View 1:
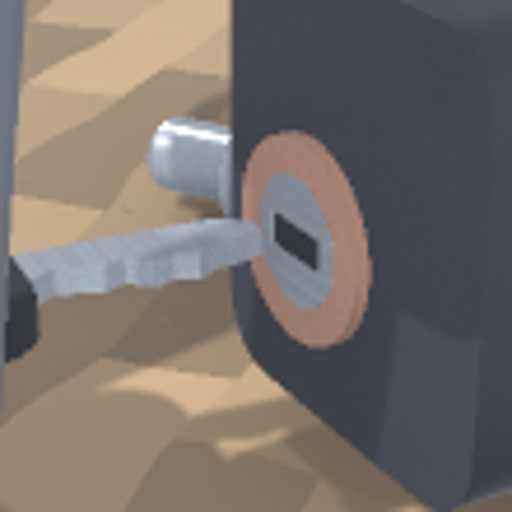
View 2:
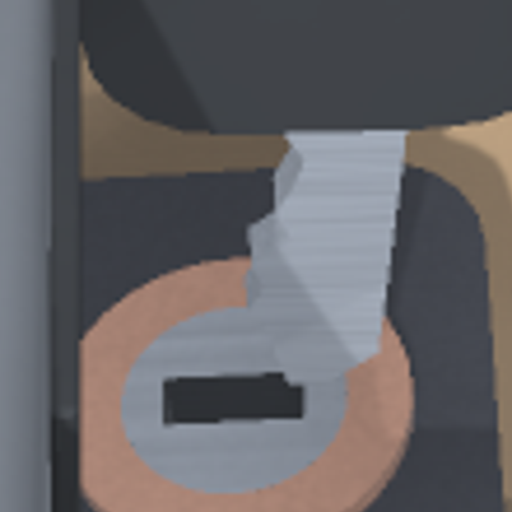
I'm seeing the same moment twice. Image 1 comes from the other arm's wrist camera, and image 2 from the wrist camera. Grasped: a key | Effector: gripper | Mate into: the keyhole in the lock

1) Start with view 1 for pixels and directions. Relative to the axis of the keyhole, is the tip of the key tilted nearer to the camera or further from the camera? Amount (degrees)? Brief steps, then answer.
Tip at (257, 238)
20 mm back along its center line: (68, 274)
If it were straight, that would be at (78, 280)
The difference has a component of 10.1 px further from the camera
At about 3.76 px/mm, that's 10.1 / 3.76 = 2.7 mm
Its back end leans asin(2.7 / 20) = 8° that way, so its tip points nearer to the camera
Final answer: nearer, 8°
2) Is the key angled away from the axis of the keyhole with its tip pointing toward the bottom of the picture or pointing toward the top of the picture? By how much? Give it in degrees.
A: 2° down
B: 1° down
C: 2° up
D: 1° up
A
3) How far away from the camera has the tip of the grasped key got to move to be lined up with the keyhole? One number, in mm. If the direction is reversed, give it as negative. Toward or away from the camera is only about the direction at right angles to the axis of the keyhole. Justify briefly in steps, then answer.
View 1: tip at (257, 238), keyhole at (296, 241)
View 2: tip at (307, 364), keyhole at (234, 398)
Let g be the gap along the axis, d the offset away from view 1's camera, and s the offset downward in view 1
s ≈ -1.2 mm
In view 1 it looks 3.8 mm out along the axis: 0.88 g + 0.48 d = 3.8
In view 2 it looks 4.8 mm across the axis (right is positive): 0.95 d - 0.31 s = 4.8
Solving: g = 1.8 mm, d = 4.7 mm
Final answer: -4.7
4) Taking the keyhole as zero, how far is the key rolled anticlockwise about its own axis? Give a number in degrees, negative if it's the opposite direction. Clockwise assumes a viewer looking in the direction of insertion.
3
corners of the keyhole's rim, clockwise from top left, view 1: (273, 210), (319, 241), (319, 274), (273, 241)
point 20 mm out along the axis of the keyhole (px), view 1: (115, 284)
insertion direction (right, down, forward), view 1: [0.84, -0.21, 0.50]
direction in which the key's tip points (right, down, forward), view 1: [0.90, -0.18, 0.38]
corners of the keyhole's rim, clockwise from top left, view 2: (163, 378), (305, 370), (305, 417), (161, 425)
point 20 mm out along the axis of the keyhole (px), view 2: (196, 210)
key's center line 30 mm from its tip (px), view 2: (336, 43)
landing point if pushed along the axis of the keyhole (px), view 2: (309, 379)
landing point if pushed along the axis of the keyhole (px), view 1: (272, 235)
